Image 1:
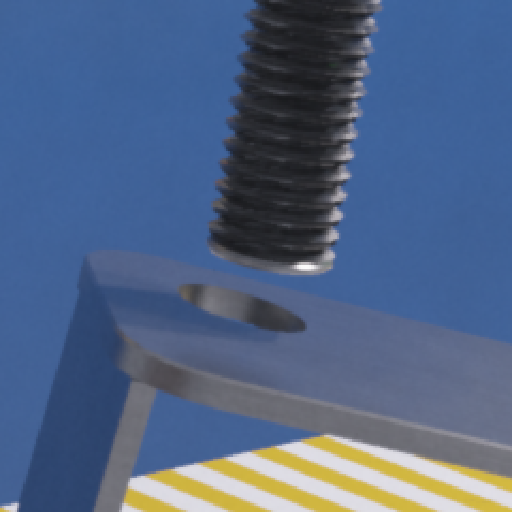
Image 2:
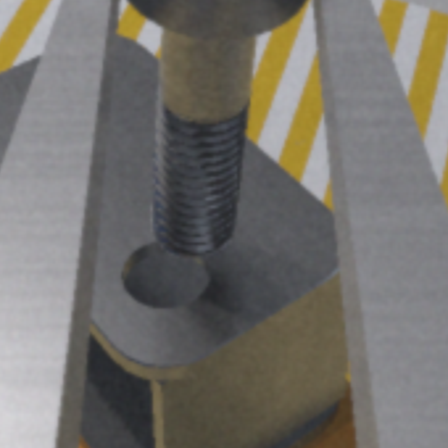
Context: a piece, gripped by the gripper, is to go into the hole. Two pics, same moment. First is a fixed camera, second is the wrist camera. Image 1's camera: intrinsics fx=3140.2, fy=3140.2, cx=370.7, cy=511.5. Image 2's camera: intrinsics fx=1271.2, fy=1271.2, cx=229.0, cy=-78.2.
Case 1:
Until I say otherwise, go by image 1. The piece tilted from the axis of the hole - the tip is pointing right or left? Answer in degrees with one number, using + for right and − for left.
6
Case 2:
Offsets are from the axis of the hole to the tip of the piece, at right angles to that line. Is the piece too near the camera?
Yes
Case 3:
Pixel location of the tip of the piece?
(268, 256)
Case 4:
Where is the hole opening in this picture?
(242, 307)
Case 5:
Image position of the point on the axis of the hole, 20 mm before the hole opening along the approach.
(288, 152)
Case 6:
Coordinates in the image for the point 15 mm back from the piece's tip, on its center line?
(290, 135)
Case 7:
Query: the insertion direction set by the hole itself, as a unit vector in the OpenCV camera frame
[-0.29, 0.92, 0.27]
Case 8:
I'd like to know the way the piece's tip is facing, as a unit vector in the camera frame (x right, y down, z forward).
[-0.18, 0.93, 0.31]
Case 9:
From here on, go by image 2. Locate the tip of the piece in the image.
(192, 227)
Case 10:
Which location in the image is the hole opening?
(165, 273)
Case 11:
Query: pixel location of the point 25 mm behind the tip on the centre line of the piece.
(200, 134)
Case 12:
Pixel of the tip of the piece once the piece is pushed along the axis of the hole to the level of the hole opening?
(193, 258)
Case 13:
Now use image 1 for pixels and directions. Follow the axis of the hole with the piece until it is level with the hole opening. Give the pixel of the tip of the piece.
(248, 321)
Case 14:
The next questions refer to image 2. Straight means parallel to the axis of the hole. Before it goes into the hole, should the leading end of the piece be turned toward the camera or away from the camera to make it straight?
toward
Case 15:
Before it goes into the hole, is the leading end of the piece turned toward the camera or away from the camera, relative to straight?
away
